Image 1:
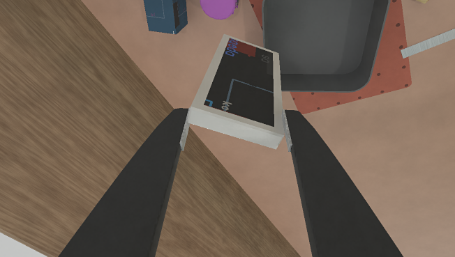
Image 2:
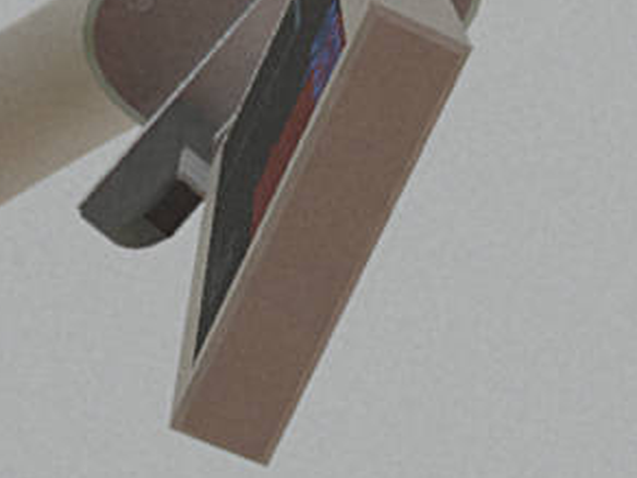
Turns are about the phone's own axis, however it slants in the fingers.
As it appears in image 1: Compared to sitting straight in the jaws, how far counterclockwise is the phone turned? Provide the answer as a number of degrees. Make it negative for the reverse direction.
-16
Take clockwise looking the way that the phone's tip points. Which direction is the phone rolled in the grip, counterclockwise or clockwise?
clockwise
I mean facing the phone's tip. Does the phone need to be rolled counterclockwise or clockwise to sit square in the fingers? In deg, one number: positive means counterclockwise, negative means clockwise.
-16
